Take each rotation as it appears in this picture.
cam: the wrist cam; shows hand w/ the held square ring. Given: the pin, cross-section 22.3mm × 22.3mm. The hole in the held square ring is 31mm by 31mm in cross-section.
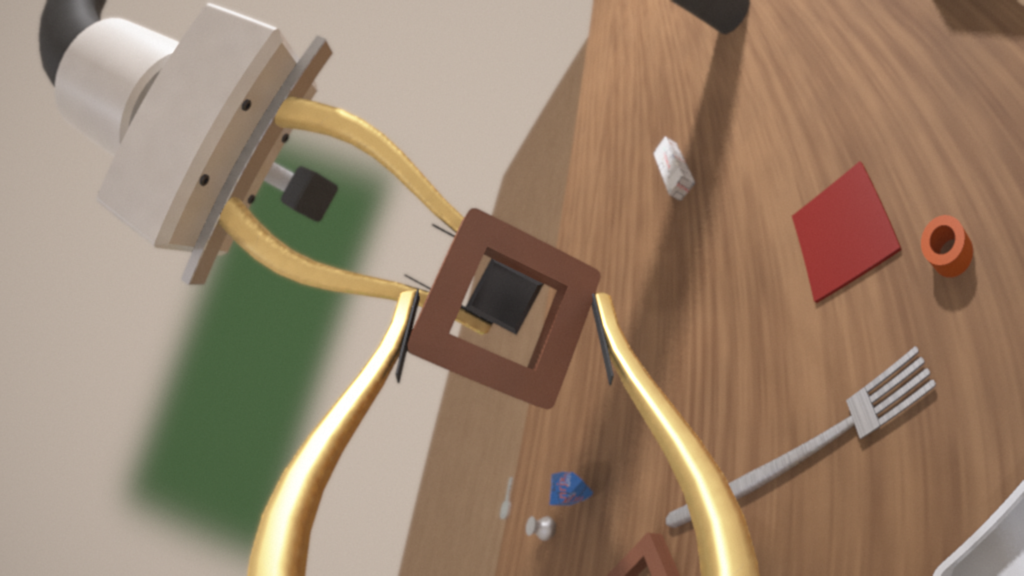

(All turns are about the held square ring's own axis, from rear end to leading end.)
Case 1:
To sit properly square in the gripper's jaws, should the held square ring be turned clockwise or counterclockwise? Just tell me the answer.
counterclockwise
